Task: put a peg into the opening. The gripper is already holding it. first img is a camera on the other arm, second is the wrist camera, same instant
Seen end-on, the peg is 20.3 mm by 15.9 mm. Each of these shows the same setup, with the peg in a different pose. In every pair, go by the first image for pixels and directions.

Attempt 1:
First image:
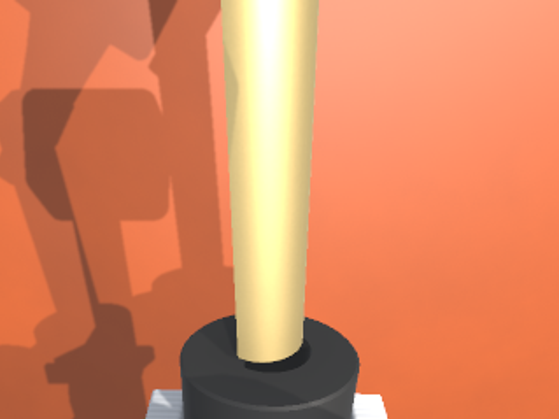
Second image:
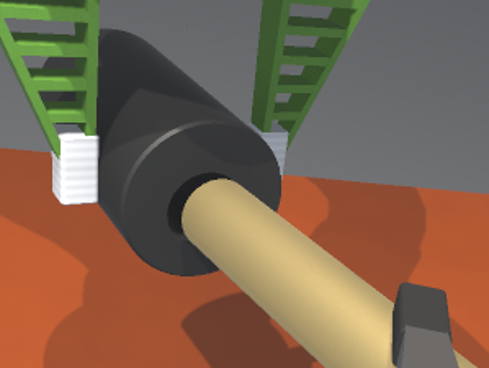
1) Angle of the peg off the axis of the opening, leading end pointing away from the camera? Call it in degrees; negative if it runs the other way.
3
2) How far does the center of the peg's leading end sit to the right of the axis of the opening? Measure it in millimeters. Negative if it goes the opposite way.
-1.8
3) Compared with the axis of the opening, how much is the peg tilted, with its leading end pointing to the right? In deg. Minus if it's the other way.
2
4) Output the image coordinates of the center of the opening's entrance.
x=269, y=348

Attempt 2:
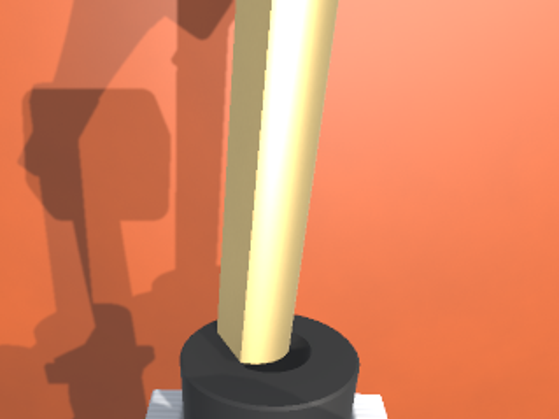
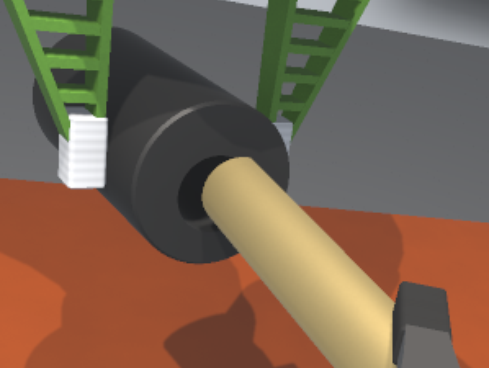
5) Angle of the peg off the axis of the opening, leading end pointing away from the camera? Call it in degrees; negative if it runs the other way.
-4
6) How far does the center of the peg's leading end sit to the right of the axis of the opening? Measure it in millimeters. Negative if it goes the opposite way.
-5.2
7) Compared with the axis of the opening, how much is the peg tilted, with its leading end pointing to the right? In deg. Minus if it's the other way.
-4
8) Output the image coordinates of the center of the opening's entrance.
x=269, y=348
